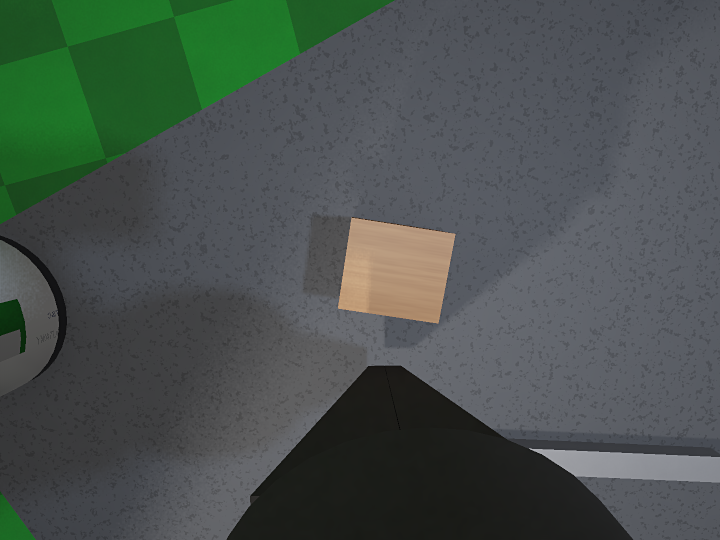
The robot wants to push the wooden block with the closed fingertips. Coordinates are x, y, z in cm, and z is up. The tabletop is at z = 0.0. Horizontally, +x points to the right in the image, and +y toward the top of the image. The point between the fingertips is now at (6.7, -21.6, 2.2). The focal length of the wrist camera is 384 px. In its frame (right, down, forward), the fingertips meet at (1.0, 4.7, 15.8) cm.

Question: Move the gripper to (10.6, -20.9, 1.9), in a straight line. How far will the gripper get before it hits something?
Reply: All the way

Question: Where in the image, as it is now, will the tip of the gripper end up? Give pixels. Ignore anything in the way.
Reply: (475, 363)
